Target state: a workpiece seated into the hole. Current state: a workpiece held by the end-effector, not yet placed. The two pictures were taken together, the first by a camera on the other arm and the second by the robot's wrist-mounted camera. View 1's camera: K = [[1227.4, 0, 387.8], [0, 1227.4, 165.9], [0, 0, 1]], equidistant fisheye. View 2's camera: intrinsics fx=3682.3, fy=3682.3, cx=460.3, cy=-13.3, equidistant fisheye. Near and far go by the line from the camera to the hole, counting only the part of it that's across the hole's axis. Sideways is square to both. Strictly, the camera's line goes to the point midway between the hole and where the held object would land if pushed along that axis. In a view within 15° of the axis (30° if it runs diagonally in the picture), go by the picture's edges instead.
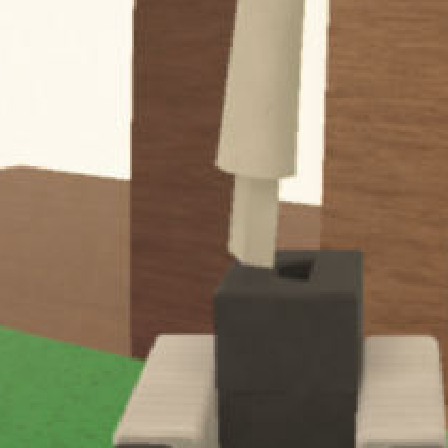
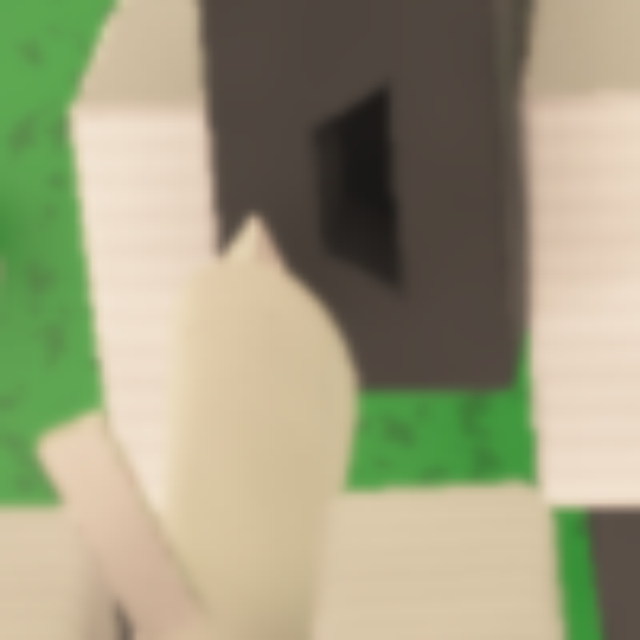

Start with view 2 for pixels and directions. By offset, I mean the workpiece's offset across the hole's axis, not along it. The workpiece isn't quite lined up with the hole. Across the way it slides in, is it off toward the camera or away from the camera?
away
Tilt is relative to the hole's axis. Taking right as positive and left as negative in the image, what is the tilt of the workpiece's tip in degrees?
-5°
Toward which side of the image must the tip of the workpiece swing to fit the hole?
Right
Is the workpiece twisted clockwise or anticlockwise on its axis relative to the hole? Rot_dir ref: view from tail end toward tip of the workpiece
anticlockwise
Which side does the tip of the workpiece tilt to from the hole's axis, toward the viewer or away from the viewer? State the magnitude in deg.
2 degrees away
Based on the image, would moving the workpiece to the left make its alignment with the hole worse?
Yes
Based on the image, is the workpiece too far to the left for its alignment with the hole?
Yes
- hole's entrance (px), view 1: (293, 269)
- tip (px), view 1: (248, 257)
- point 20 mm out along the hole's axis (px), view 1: (291, 80)
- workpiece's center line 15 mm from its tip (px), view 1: (261, 111)
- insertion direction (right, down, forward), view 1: [0.00, 0.99, 0.14]
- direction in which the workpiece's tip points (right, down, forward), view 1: [-0.10, 0.99, 0.14]
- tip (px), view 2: (270, 301)
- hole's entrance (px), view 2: (355, 190)
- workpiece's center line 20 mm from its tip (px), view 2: (254, 460)
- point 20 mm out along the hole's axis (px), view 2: (302, 337)
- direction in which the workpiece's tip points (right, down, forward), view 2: [-0.01, -0.26, 0.96]
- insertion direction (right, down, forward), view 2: [0.09, -0.26, 0.96]
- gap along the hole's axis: 2.3 mm
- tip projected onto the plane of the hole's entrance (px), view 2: (276, 285)
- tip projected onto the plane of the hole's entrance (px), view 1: (249, 279)
